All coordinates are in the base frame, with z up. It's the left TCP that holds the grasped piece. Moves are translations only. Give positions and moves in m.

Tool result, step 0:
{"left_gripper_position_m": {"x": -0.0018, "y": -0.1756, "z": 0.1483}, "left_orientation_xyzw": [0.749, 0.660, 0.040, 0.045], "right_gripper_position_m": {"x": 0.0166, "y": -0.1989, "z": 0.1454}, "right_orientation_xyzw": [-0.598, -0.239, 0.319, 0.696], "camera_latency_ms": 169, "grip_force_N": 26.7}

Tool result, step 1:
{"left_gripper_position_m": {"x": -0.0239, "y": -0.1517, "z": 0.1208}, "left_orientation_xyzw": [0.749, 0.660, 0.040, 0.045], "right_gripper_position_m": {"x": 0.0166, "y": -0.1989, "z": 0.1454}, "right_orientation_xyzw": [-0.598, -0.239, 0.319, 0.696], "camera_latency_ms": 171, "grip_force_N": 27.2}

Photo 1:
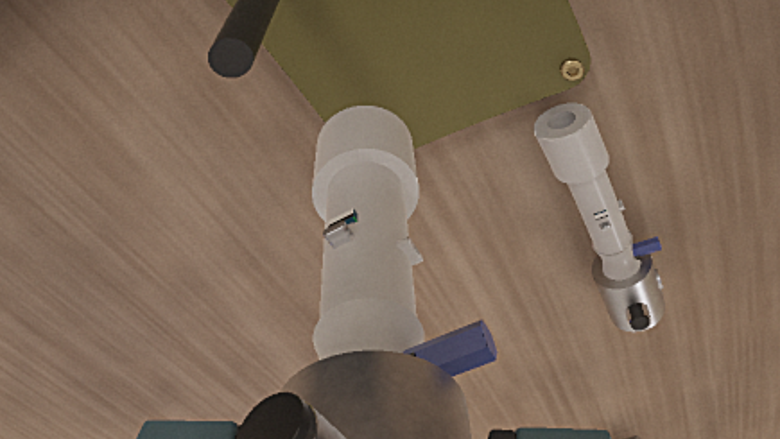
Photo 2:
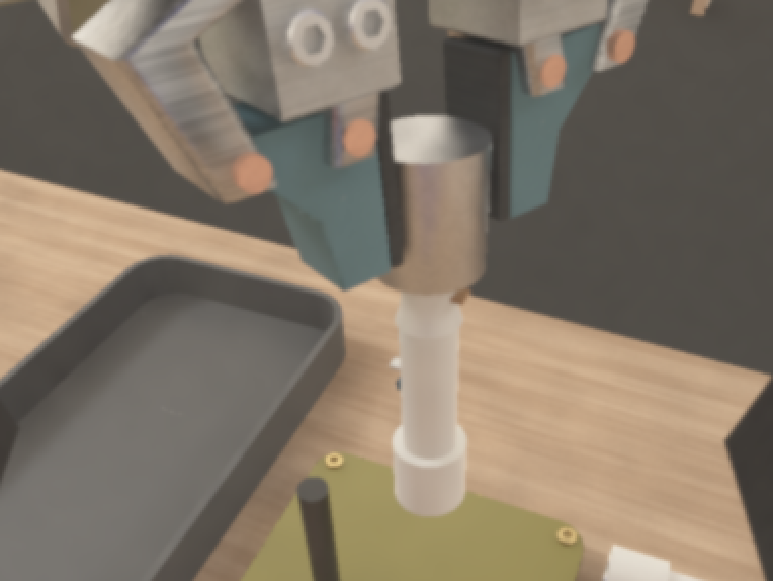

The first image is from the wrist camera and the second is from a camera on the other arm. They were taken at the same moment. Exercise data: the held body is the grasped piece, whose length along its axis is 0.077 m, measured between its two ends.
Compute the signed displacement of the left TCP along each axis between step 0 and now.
{"x": -0.0221, "y": 0.0239, "z": -0.0275}

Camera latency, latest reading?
171 ms
